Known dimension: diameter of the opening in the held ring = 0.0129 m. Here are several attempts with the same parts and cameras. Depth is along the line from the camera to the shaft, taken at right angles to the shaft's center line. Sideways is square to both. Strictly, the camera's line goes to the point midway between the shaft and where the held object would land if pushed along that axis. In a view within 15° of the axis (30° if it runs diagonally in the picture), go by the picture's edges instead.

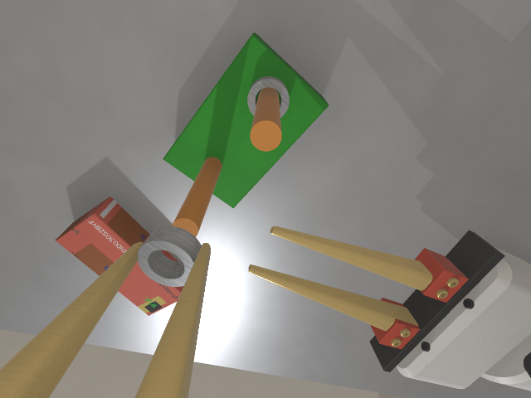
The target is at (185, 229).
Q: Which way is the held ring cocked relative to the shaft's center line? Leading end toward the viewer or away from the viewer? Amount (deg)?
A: 4° toward
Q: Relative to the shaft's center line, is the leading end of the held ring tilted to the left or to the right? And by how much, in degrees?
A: 6° right
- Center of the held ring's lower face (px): (176, 248)
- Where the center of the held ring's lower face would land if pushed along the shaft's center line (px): (184, 229)

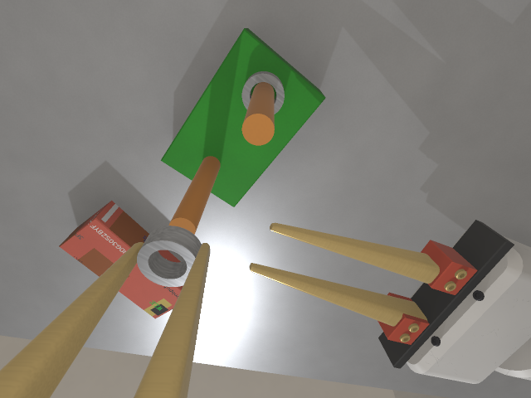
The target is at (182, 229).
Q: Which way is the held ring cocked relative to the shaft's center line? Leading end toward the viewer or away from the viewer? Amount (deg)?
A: 0°
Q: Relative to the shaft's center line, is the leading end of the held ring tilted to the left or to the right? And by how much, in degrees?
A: 0°
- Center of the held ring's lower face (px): (174, 248)
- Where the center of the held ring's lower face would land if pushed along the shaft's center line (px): (182, 231)

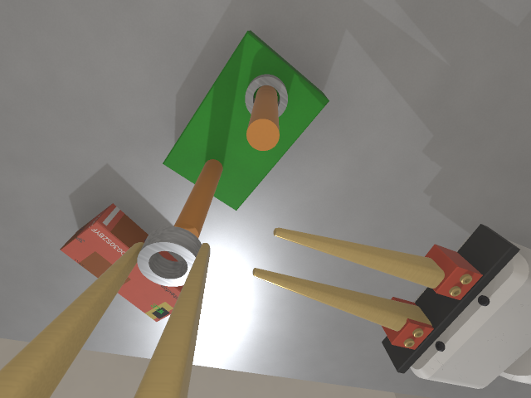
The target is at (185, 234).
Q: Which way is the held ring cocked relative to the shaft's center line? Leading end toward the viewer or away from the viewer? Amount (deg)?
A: 1° toward
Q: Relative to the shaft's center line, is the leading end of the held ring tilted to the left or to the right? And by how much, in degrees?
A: 3° left
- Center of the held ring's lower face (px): (174, 248)
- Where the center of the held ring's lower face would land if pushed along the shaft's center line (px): (180, 234)

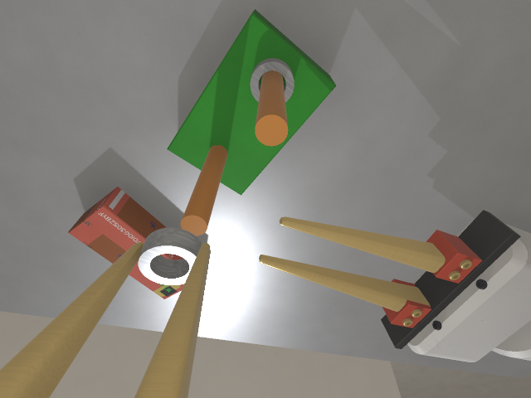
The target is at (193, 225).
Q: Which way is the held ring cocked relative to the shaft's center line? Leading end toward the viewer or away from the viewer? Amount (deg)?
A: 1° toward
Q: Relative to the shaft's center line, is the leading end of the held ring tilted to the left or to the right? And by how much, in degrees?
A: 6° left
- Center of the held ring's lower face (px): (174, 247)
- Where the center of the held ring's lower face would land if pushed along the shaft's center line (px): (182, 226)

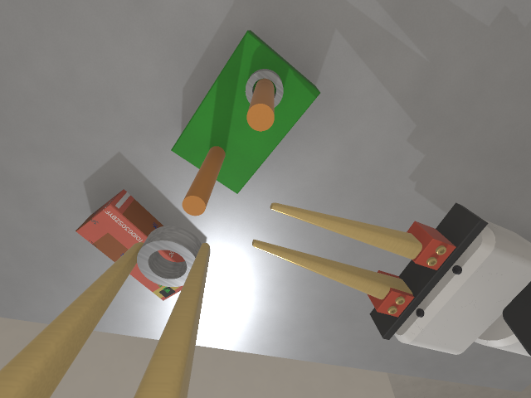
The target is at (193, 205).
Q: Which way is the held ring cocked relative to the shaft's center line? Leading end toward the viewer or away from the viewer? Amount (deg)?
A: 0°
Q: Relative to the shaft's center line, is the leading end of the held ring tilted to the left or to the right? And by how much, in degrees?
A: 0°
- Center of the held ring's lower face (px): (174, 248)
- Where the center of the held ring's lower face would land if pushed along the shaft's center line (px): (193, 205)

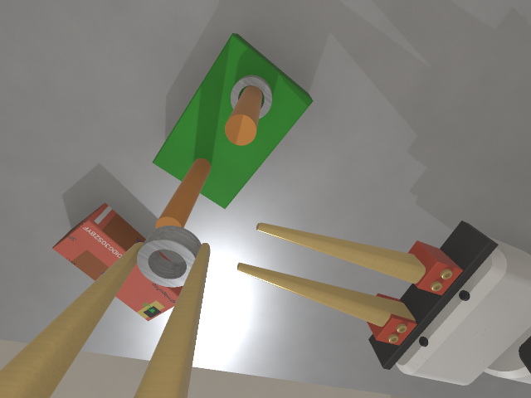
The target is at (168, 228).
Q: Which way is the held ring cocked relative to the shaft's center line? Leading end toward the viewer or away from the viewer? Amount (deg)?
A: 0°
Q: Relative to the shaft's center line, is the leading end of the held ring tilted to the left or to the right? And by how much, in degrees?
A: 1° right
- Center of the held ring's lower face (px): (175, 248)
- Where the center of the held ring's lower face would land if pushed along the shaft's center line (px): (184, 229)

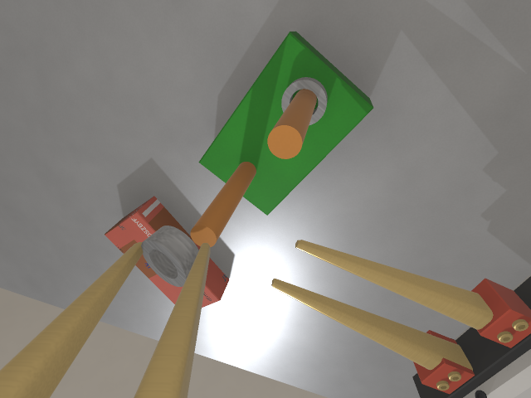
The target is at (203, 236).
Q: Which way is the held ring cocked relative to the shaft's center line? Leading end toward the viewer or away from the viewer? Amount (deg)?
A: 16° toward
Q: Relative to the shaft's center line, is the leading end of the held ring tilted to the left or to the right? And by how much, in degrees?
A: 12° right
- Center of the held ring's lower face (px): (180, 248)
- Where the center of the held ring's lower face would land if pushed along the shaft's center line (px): (190, 234)

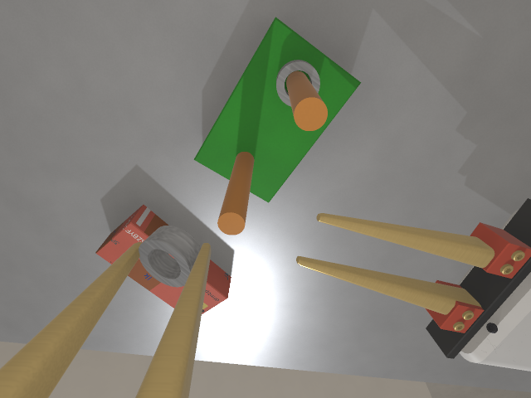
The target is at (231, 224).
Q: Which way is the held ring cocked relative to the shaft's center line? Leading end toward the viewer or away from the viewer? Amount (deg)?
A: 8° toward
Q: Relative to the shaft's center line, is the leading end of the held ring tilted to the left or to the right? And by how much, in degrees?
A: 17° right
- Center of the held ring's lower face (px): (178, 248)
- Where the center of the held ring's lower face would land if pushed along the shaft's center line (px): (185, 232)
